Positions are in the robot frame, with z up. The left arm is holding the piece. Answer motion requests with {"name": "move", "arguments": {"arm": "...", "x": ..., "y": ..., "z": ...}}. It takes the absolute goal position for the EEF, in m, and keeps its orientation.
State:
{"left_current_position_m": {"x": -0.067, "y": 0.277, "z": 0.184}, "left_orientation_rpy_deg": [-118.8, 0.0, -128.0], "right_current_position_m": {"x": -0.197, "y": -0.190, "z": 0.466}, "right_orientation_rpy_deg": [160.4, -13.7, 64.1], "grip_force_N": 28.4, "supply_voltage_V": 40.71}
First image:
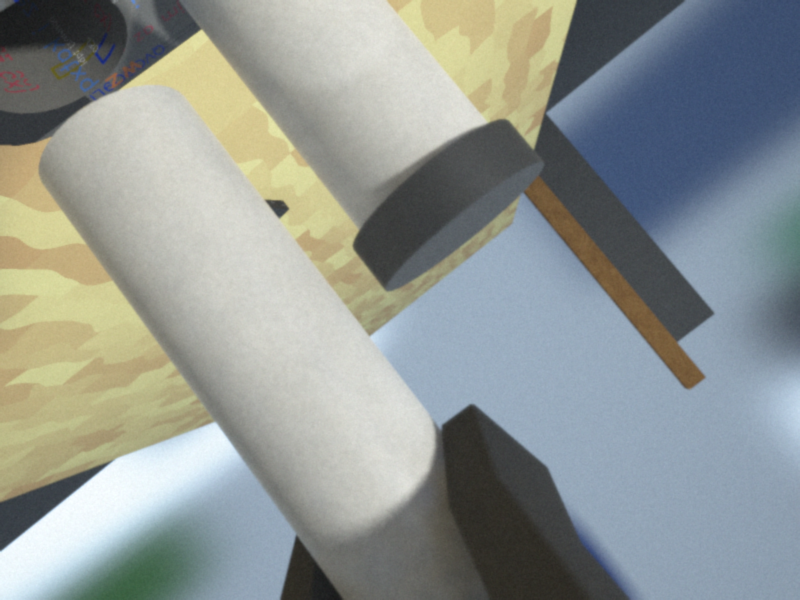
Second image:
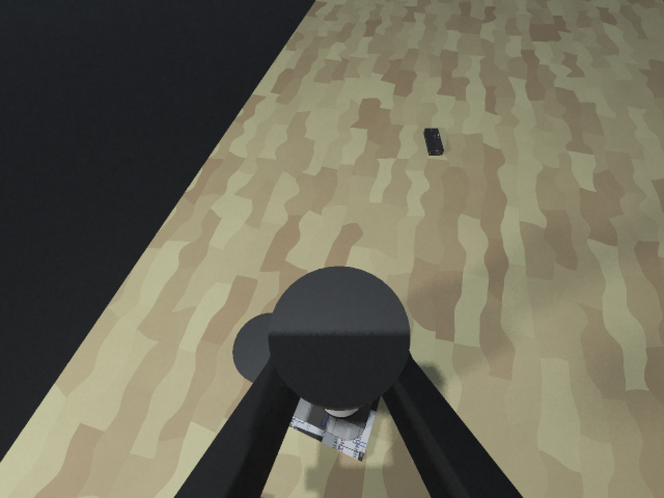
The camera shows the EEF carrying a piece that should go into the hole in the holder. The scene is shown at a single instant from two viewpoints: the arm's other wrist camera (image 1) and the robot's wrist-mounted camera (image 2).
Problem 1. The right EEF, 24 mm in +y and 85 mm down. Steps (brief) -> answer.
Now at {"x": -0.197, "y": -0.190, "z": 0.466}
Move by {"x": 0.000, "y": 0.024, "z": -0.085}
x: -0.197 + 0.000 = -0.197
y: -0.190 + 0.024 = -0.166
z: 0.466 - 0.085 = 0.381
So: {"name": "move", "arguments": {"arm": "right", "x": -0.197, "y": -0.166, "z": 0.381}}
